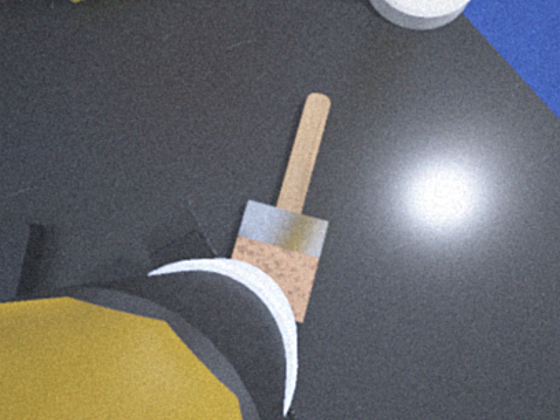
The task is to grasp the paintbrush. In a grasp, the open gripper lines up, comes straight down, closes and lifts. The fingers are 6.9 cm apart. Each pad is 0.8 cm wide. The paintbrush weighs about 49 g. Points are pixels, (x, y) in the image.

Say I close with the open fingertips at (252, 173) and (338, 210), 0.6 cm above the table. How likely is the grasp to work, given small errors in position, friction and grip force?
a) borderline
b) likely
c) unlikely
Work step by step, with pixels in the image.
Way in: clear.
The fingers overlap it by 0.6 cm from their tips.
Width at the pads: 1.8 cm
Once gripped, the pads press on it about 5° from head-on.
Weight: about 49 g
Center of mass: (285, 222), 2.4 cm horizontally from the middle of where it's gripped
The pads can hold that.
Answer: b
